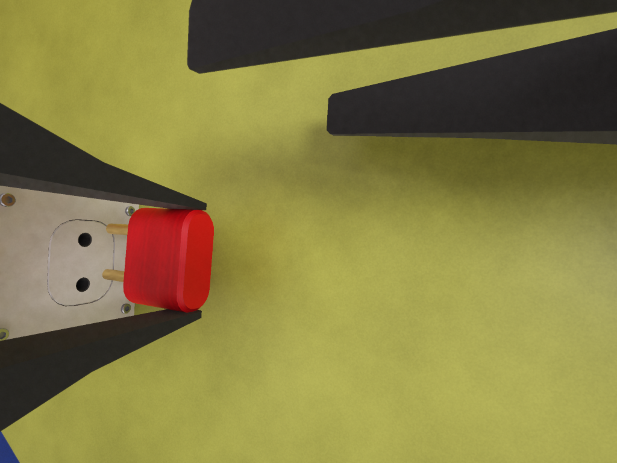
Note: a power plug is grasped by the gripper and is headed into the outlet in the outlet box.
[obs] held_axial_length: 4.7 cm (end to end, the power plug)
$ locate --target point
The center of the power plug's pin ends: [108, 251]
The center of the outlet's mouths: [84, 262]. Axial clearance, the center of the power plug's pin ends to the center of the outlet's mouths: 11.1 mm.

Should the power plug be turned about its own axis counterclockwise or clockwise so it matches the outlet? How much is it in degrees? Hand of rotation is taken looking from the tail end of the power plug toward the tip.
Counterclockwise, 1.4 degrees
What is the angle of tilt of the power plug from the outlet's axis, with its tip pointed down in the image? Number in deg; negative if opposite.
-1.2
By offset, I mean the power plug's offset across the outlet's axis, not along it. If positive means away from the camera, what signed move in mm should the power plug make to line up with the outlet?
-1.5 mm
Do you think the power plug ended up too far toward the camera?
No
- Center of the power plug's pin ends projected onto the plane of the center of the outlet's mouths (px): [89, 249]
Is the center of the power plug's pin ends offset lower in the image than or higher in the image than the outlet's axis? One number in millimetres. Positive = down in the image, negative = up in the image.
-5.4
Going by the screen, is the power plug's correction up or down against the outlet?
The correction is down on the screen.
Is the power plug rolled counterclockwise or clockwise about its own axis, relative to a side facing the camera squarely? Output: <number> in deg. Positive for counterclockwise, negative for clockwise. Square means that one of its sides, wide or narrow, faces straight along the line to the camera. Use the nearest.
5.8
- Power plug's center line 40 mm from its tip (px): [183, 259]
